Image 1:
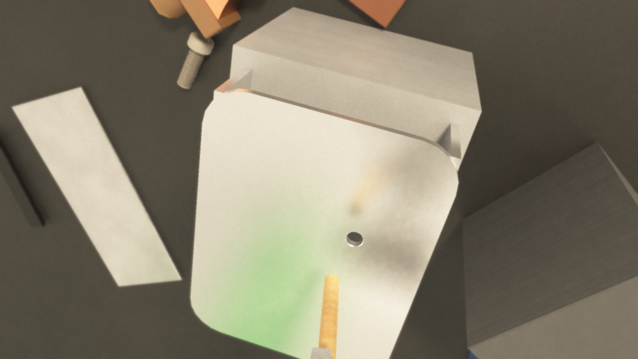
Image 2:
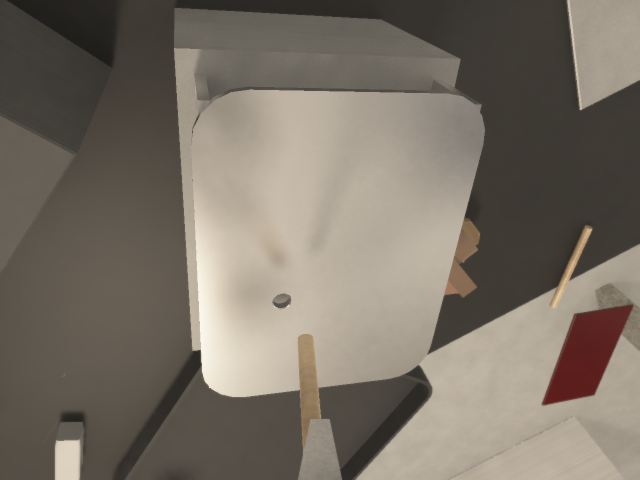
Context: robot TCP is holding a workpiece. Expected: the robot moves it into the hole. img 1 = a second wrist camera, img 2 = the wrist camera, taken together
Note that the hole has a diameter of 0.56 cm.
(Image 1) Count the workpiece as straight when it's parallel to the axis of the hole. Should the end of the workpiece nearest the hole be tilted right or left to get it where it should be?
right
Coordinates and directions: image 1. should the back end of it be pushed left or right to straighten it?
left
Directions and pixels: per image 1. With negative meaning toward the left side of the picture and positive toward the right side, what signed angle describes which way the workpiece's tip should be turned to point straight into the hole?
+9°
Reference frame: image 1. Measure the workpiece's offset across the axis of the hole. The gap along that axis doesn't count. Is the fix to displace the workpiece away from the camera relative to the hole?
No
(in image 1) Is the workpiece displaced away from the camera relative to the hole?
Yes
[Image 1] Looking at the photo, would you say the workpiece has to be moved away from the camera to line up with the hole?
No
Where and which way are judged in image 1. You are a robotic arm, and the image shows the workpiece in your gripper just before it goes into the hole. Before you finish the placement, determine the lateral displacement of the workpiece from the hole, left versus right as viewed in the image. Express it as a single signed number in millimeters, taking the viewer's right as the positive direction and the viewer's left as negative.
-3.0 mm
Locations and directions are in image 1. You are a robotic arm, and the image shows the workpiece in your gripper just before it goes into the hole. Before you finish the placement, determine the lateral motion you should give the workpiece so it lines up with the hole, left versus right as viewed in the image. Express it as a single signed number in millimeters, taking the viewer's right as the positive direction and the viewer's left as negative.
+3.0 mm
